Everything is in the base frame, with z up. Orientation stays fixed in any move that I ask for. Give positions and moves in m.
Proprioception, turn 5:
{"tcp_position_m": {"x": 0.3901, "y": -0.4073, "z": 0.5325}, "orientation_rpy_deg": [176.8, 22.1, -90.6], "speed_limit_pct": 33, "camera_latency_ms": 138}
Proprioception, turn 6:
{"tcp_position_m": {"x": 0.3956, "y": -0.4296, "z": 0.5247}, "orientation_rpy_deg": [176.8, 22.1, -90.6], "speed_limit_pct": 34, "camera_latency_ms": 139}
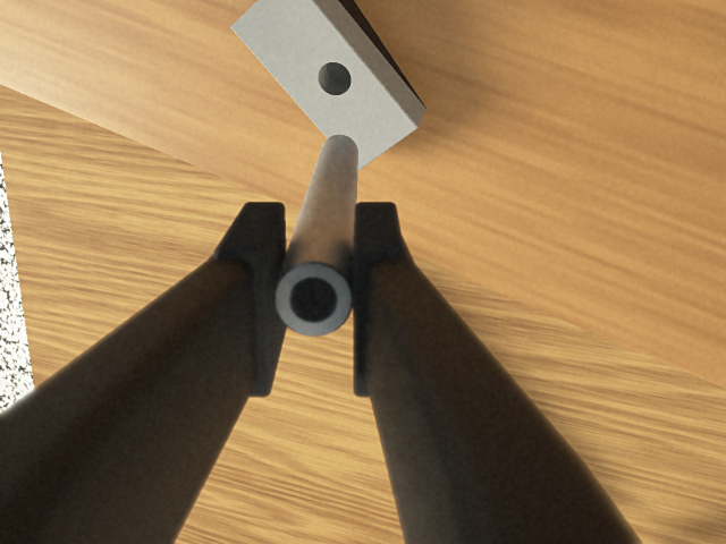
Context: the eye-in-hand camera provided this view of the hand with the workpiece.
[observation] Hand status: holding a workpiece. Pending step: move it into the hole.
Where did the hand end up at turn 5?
{"x": 0.3901, "y": -0.4073, "z": 0.5325}
